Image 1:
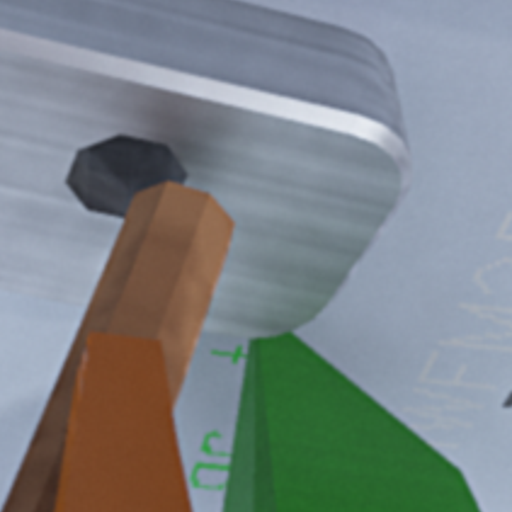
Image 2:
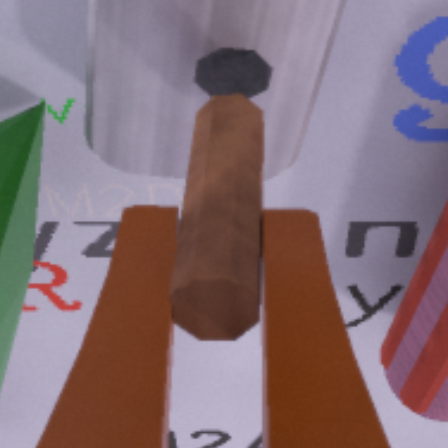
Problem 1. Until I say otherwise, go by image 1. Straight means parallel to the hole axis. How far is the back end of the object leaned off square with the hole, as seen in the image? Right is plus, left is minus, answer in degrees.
-17°

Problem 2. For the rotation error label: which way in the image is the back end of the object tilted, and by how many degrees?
Left, 17°

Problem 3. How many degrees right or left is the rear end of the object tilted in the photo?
17° left.

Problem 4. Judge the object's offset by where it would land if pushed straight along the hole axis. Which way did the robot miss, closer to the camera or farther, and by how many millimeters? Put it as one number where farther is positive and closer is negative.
+1.2 mm

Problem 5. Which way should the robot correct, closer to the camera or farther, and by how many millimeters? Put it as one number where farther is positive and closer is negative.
-1.2 mm

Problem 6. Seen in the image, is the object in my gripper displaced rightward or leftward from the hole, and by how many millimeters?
Rightward, 4.5 mm

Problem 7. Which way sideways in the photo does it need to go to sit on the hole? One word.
left
